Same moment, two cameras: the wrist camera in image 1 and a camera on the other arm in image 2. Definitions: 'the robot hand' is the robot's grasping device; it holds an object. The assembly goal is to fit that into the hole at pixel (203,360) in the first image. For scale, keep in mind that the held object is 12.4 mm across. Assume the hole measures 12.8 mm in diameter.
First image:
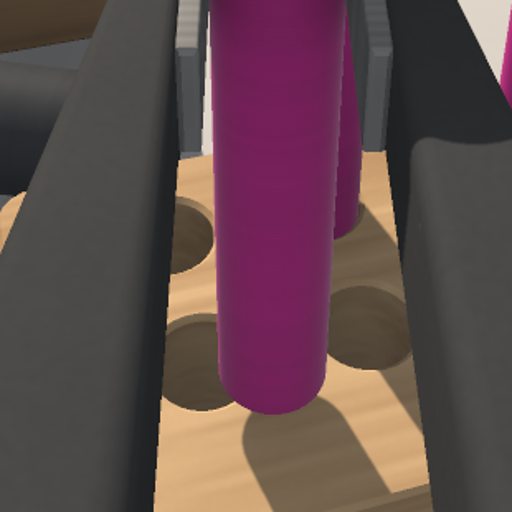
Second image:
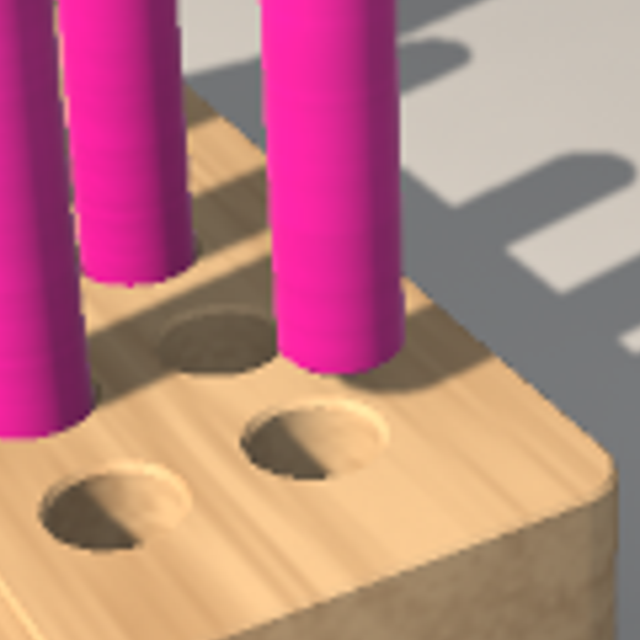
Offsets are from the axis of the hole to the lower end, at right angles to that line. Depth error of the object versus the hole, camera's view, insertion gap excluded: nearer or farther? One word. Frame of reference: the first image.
nearer
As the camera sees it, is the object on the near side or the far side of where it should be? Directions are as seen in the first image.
the near side
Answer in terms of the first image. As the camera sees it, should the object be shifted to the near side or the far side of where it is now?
the far side
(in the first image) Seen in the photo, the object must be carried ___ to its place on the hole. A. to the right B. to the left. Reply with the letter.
B
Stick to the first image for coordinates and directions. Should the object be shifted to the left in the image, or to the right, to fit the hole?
It should be shifted to the left.
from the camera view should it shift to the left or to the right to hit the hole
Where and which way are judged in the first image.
to the left
